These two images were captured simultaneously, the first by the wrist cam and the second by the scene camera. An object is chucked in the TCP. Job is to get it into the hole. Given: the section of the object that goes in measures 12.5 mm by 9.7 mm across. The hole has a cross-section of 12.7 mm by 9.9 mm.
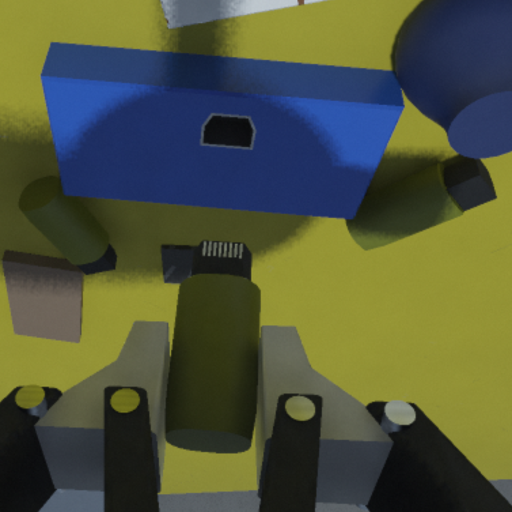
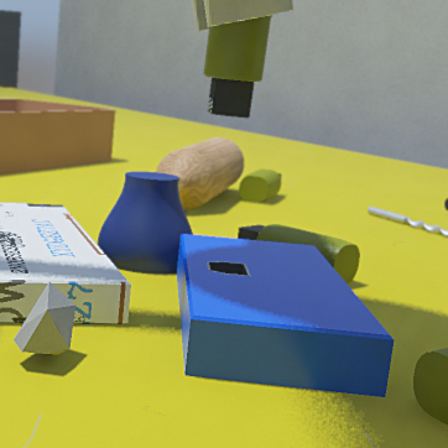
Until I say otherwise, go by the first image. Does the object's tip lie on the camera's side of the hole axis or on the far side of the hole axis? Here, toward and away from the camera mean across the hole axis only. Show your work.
The first image: tip at [222, 253], hole at [228, 131]
The second image: tip at [227, 114], hole at [227, 268]
Let g be the gap along the axis, d the offset away from the first image's camera, and s the offset to the right in the first image
s ≈ 0.0 mm
In the first image it looks 25.5 mm out along the axis: 0.68 g + 0.73 d = 25.5
In the second image it looks 41.0 mm out along the axis: 0.97 g + 0.04 d + 0.24 s = 41.0
Solving: g = 42.5 mm, d = -4.6 mm
Answer: Camera's side

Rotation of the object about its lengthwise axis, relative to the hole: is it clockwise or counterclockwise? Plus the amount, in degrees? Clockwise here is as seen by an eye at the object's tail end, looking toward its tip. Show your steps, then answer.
Across its tip, its midline runs from [193, 252] to [251, 255]
Matched to the hole, that would run from [194, 250] to [251, 257]
So it's rolled about 4° counterclockwise
Answer: Counterclockwise, 4°
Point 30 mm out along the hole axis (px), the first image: [224, 222]
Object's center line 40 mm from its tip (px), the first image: [208, 437]
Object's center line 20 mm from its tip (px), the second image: [237, 38]
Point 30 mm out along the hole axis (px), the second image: [239, 161]
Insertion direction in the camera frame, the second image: [-0.06, 0.98, 0.20]
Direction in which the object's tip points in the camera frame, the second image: [-0.09, 0.97, 0.22]
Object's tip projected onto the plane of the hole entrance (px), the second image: [210, 266]
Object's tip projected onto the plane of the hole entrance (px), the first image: [229, 117]

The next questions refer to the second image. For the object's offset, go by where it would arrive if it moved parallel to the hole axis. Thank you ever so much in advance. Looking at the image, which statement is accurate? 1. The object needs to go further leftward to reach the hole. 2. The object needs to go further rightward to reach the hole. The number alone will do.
2
